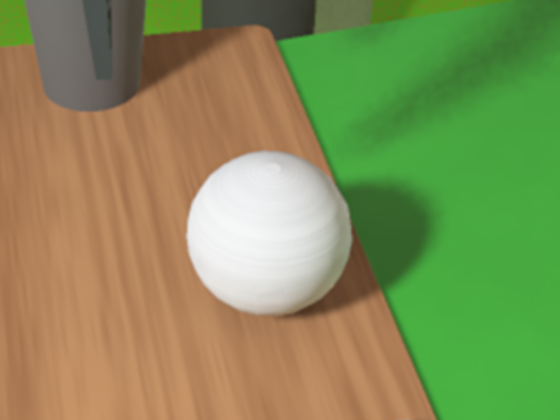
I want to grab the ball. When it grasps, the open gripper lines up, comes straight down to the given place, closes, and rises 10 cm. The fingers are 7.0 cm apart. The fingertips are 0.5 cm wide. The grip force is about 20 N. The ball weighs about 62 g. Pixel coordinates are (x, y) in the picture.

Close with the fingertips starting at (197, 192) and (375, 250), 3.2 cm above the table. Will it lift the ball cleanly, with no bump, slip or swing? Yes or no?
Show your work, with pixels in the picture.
Way in: clear.
The fingers overlap it by 2.6 cm from their tips.
Width at the pads: 5.6 cm
Once gripped, the pads press on it about 15° from head-on.
Weight: about 62 g
Center of mass: (269, 233), 0.6 cm horizontally from the middle of where it's gripped
The pads can hold that.
Answer: Yes
